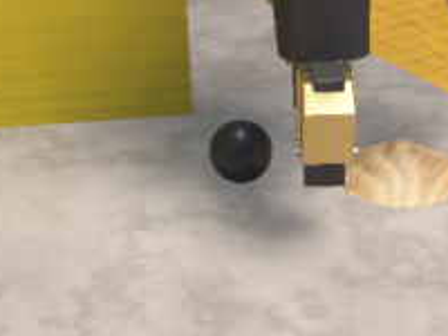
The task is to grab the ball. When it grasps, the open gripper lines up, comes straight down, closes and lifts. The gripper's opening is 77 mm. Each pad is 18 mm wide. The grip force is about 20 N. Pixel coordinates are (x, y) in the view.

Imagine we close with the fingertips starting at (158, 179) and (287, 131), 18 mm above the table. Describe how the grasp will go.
It's held firmly, and lifts cleanly.
